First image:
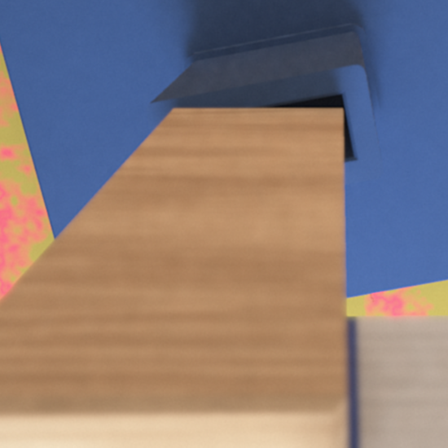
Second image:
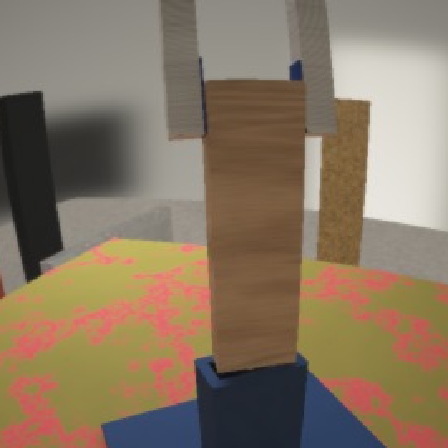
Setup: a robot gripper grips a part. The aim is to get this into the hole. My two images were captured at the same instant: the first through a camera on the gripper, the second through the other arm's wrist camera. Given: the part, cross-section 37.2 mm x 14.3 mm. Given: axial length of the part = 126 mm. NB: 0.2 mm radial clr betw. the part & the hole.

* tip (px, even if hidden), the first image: [259, 138]
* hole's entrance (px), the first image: [265, 141]
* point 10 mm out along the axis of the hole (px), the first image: [261, 152]
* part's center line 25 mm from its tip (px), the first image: [248, 168]
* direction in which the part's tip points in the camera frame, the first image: [-0.02, -0.23, 0.97]
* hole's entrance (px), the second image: [251, 361]
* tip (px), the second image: [254, 361]
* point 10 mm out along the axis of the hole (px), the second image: [251, 343]
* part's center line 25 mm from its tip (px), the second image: [254, 314]
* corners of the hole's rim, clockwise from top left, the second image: [208, 362], [278, 345], [293, 359], [220, 378]
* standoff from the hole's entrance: 0.1 mm
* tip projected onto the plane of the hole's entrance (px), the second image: [254, 361]
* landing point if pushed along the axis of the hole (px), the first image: [259, 138]
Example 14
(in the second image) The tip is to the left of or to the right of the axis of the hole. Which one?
right
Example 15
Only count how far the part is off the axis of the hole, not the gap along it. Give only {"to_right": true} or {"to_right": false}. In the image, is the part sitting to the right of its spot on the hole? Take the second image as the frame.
{"to_right": true}
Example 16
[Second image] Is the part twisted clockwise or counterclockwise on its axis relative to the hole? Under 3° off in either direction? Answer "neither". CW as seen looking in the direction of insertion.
clockwise
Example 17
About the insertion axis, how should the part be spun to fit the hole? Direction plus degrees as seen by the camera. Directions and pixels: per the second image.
CCW 11°
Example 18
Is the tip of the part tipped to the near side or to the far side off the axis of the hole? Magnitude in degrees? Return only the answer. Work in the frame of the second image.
0°
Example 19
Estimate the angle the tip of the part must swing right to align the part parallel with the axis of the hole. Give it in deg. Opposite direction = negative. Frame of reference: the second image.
0
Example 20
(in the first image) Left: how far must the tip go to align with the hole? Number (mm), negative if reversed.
-1.3
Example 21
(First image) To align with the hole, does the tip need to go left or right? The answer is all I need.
right
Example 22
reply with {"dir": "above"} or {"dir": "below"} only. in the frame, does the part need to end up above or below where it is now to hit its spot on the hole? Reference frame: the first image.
{"dir": "below"}
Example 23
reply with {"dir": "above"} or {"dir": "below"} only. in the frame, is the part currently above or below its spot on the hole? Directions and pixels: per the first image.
{"dir": "above"}
